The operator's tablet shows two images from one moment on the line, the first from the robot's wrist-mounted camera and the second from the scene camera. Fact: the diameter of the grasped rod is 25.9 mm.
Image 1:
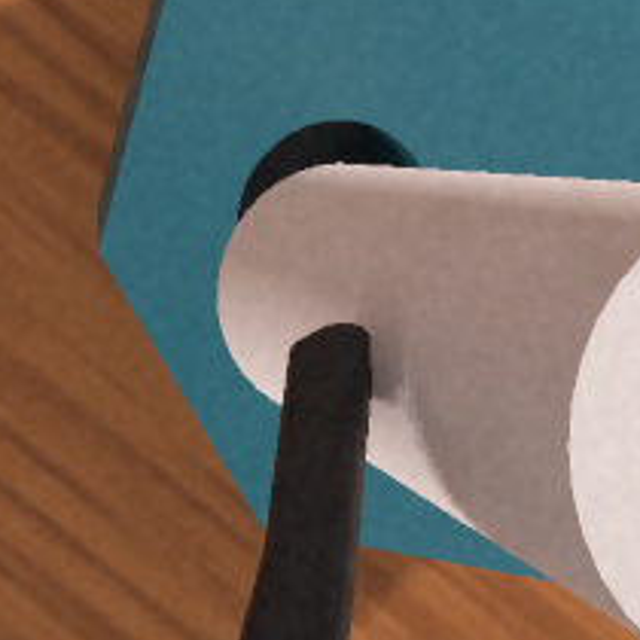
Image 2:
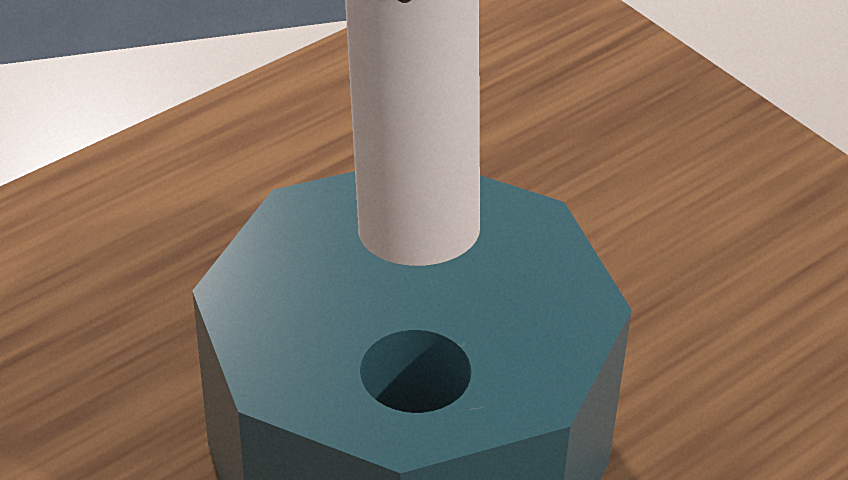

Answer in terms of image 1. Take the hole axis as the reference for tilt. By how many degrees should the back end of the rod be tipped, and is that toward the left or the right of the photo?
6°, toward the left.
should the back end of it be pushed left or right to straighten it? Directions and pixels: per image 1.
left
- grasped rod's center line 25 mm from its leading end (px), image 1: (396, 306)
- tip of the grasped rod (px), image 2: (419, 228)
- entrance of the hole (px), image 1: (336, 220)
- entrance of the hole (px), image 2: (415, 370)
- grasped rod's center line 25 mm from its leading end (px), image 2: (416, 130)
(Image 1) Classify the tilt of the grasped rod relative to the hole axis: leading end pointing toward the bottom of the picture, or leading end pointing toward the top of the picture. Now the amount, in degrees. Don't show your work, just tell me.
4 deg down
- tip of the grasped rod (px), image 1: (337, 288)
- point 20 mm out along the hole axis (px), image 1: (355, 239)
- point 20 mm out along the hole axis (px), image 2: (417, 311)
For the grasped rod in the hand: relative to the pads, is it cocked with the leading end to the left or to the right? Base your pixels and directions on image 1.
left
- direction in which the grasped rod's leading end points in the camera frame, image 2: [0.02, 0.80, 0.60]
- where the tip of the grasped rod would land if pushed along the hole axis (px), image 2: (415, 390)
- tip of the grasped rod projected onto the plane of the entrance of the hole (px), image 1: (291, 230)
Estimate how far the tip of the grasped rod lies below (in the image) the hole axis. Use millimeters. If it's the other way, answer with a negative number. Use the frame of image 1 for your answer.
+1.1
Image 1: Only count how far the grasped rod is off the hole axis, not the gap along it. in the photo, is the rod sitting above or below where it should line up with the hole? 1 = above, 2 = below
2
